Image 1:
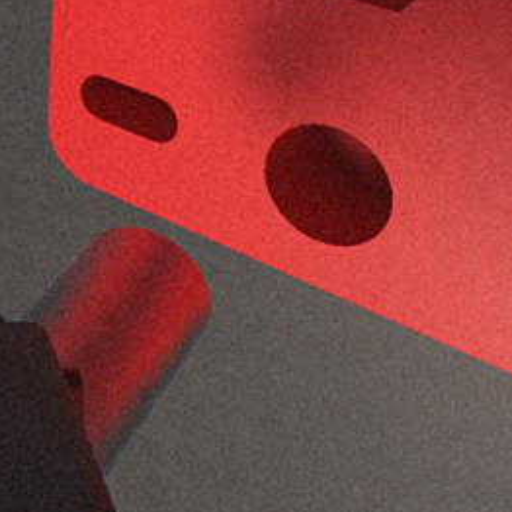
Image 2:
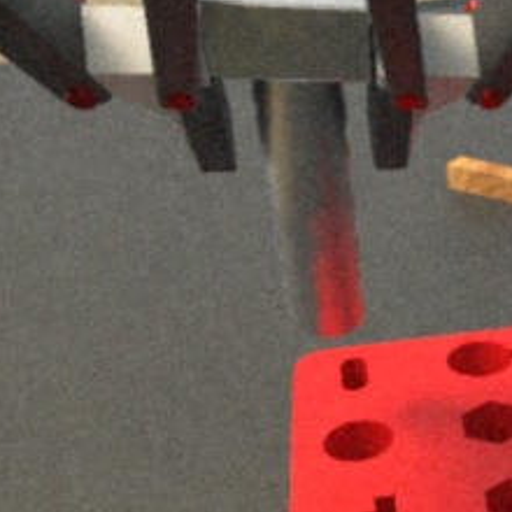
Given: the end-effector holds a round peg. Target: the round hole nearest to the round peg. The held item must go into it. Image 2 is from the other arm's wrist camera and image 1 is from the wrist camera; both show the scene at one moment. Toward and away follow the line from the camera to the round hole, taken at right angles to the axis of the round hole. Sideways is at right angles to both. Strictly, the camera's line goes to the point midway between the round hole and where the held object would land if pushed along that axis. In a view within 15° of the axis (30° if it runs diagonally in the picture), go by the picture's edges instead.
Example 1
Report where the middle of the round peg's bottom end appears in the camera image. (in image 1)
[140, 291]
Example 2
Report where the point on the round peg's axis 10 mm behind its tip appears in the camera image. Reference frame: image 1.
[107, 333]
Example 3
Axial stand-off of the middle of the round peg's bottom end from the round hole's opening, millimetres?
33.6 mm
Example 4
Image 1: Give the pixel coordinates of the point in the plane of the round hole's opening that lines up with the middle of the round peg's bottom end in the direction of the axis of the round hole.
[278, 175]
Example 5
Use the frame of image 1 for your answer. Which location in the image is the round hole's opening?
[326, 186]
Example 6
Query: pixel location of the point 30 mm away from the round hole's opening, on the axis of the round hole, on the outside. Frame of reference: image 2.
[335, 340]
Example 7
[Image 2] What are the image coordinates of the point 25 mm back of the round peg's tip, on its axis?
[315, 224]
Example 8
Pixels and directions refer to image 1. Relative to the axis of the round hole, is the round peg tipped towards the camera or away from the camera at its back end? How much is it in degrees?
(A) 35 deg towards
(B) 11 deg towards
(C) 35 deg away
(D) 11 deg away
B
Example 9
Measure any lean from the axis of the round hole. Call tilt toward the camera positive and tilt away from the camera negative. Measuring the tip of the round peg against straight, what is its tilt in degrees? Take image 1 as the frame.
-11°
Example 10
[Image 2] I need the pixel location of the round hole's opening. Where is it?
[358, 440]
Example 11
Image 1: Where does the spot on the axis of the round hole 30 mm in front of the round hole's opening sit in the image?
[207, 293]
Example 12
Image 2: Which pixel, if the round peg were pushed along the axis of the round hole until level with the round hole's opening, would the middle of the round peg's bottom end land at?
[352, 425]
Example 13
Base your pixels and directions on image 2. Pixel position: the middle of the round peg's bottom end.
[327, 313]
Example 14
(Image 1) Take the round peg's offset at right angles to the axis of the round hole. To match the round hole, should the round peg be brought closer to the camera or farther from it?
Closer
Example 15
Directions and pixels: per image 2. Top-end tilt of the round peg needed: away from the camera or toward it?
The top end needs tilting 12° away from the camera.
